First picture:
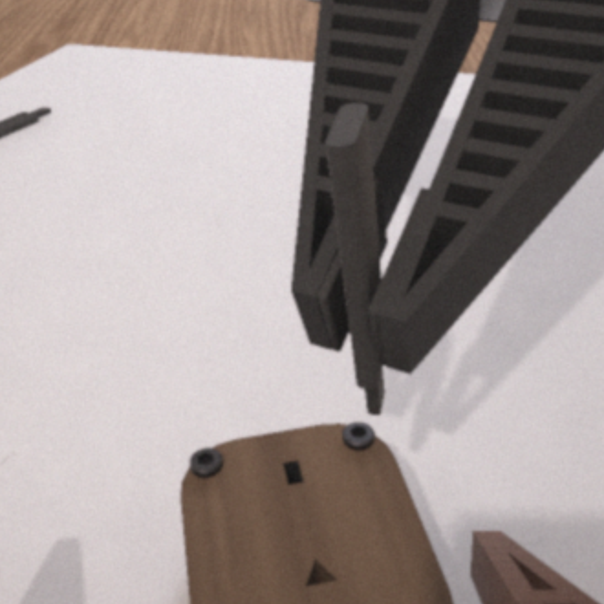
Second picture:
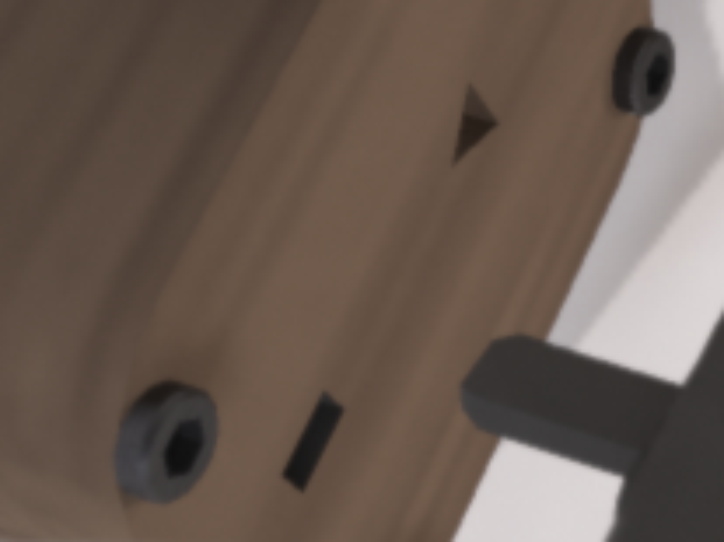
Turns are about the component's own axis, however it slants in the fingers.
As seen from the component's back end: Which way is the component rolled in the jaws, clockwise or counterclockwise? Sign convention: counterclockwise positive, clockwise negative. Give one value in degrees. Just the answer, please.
12

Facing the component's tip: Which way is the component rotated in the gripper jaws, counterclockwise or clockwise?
Clockwise

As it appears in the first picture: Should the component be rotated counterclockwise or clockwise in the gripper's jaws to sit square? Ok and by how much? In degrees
12 degrees clockwise
